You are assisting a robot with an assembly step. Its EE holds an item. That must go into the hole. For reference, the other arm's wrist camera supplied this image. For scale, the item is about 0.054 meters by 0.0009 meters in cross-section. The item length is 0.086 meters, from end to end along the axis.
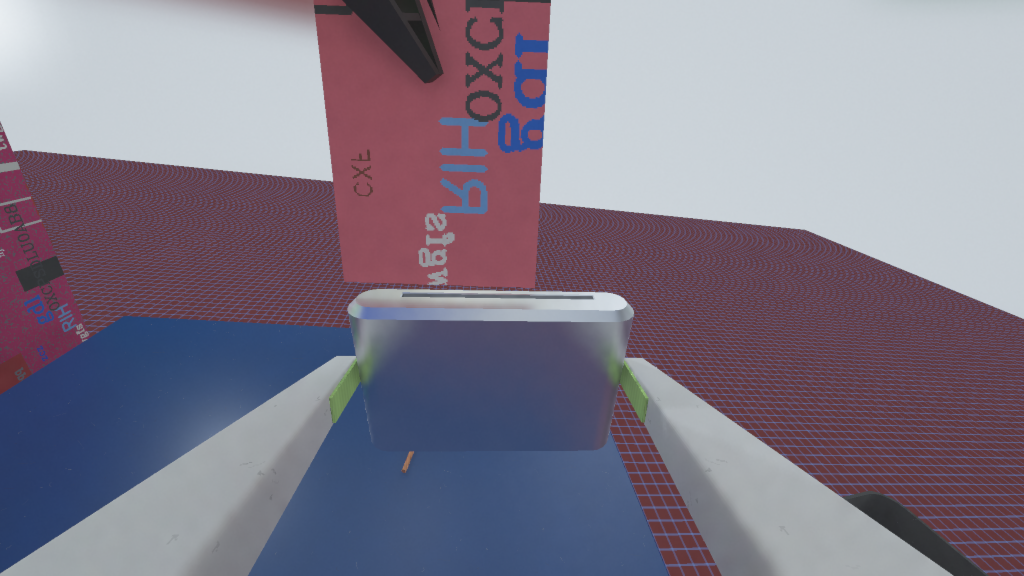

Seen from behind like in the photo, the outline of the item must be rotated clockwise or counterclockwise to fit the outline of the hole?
counterclockwise
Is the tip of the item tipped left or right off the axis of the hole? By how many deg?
left, 0.8°
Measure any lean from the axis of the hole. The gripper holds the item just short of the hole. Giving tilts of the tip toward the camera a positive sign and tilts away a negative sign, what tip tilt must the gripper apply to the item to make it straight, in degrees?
-8.3°
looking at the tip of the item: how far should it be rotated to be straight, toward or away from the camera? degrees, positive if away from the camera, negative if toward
+8.3°
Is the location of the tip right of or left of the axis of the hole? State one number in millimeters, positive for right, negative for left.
-16.8
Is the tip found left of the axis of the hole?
yes
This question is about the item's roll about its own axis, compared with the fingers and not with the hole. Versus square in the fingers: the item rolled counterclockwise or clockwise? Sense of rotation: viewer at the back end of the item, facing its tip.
counterclockwise
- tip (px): (439,284)
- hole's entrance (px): (498,295)
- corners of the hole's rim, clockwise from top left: (403,292), (592,295), (594,299), (401,296)
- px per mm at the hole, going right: 3.4
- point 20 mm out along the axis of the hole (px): (500,229)
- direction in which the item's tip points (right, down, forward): [-0.03, 0.95, 0.32]
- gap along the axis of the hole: 3.2 mm
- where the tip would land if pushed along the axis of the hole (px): (440,294)
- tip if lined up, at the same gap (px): (499,286)
